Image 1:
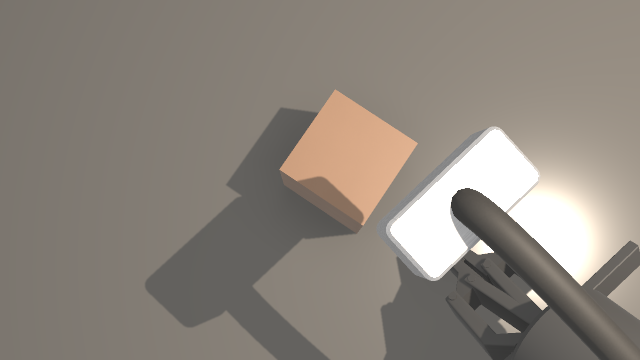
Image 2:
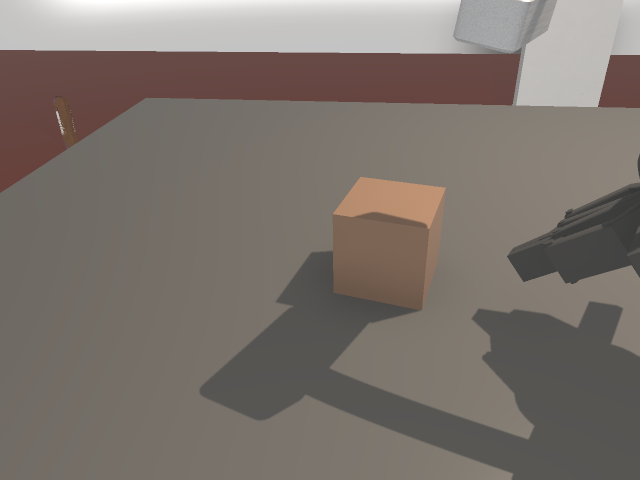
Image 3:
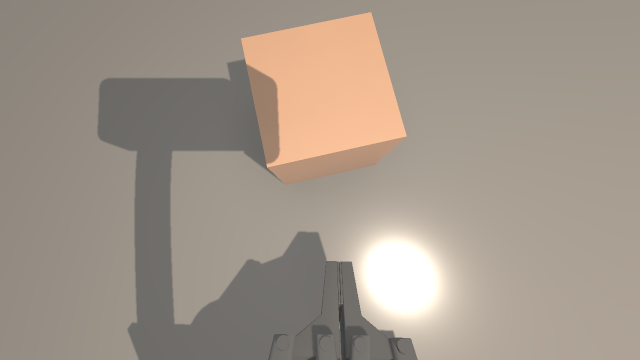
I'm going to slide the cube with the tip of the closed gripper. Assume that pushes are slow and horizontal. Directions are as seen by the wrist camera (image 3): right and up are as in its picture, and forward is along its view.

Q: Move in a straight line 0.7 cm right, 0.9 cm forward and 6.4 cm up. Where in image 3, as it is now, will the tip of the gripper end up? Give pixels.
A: [349, 141]

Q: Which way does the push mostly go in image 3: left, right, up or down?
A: up

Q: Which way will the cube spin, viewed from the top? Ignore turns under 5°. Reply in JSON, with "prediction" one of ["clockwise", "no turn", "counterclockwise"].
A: {"prediction": "counterclockwise"}
